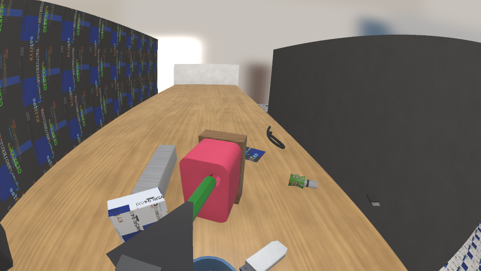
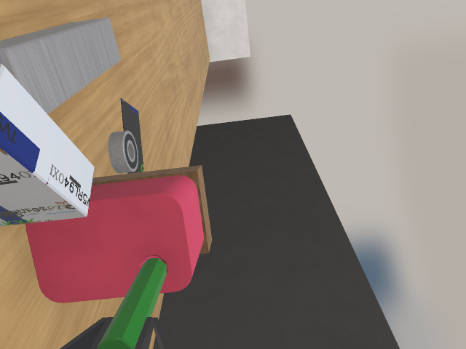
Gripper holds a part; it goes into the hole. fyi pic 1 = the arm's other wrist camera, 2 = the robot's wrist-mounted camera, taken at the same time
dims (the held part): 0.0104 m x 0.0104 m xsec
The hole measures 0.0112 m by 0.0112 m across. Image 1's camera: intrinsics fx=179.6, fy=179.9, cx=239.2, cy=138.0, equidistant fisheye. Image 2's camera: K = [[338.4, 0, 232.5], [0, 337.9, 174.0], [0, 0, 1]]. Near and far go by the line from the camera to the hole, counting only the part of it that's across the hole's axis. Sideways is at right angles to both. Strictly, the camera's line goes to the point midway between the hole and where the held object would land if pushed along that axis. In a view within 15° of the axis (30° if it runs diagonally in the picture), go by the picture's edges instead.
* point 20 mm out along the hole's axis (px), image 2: (140, 290)

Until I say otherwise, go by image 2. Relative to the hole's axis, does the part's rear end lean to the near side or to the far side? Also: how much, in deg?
2 deg to the near side

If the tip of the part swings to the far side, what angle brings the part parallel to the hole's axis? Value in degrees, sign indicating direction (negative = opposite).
-2

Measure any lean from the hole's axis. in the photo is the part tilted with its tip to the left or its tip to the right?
left

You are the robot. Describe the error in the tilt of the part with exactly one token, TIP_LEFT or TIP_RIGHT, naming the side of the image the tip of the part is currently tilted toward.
TIP_LEFT
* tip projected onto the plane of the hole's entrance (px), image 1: (212, 178)
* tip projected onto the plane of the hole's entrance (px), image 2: (157, 264)
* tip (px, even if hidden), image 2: (154, 268)
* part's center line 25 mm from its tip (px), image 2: (141, 298)
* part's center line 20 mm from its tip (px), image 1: (201, 194)
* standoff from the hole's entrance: 4.7 mm
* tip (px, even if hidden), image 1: (210, 181)
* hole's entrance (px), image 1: (214, 180)

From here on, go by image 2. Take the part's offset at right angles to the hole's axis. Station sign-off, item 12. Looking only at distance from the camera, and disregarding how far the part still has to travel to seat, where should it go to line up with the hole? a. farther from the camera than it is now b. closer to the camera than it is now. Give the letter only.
a

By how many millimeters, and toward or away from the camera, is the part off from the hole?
2.6 mm toward the camera.
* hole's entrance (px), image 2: (153, 268)

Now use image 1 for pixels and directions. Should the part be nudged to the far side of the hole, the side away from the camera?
Yes

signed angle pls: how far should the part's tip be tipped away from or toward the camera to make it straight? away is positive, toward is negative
-3°

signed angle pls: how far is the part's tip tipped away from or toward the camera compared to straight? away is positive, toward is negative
+3°
